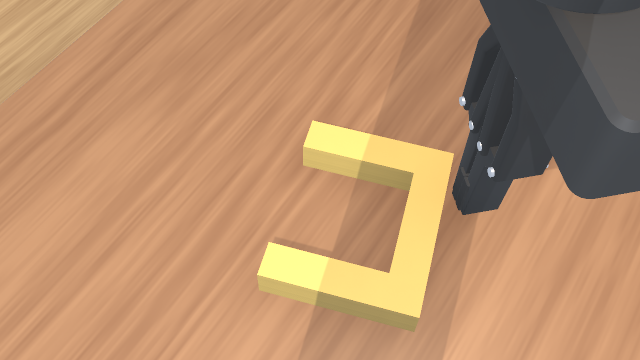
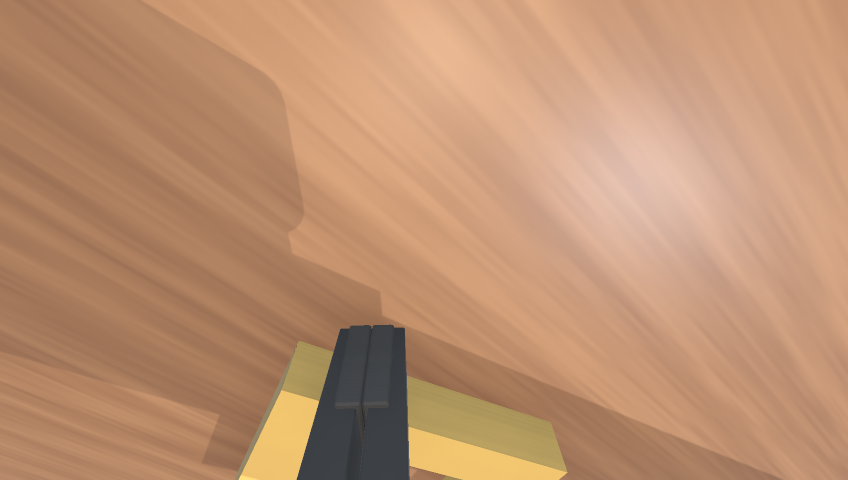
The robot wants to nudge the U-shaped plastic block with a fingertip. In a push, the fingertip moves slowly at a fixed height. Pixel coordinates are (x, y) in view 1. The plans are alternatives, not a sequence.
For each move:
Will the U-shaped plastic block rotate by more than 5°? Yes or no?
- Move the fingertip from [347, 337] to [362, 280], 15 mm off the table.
No
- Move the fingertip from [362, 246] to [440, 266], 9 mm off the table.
Yes
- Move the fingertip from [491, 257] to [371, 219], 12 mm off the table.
No
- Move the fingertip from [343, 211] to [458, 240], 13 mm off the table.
No
